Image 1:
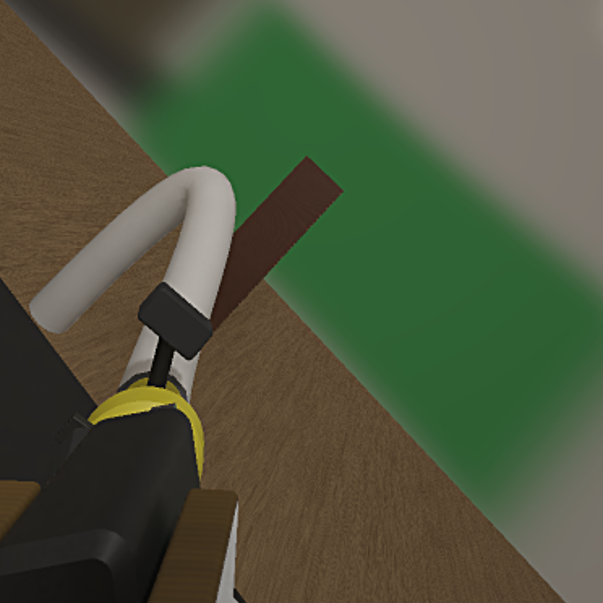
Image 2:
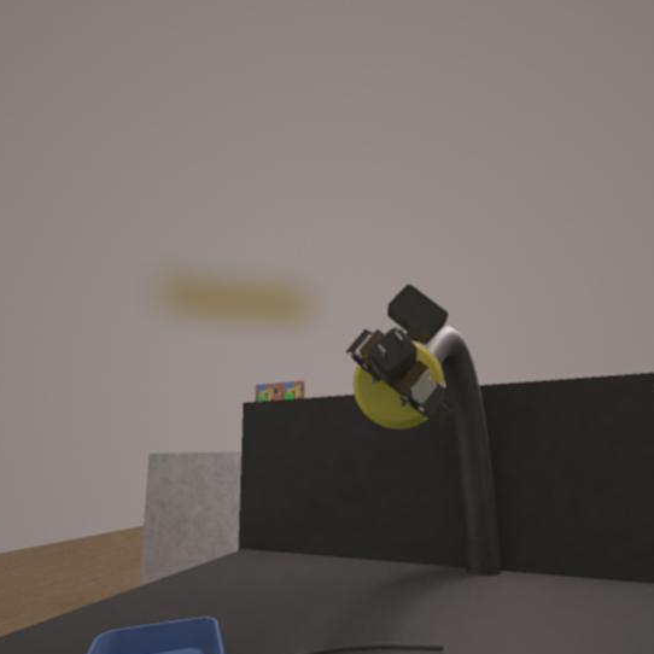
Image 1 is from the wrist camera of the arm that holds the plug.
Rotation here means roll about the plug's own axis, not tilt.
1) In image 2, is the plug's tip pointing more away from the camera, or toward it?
toward

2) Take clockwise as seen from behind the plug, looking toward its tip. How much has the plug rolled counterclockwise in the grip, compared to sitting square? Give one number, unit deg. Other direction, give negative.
12

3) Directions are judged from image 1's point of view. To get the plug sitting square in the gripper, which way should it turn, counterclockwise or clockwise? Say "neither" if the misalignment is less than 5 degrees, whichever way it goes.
clockwise

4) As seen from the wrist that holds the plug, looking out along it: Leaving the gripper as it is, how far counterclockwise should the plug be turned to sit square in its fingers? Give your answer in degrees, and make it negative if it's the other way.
-12
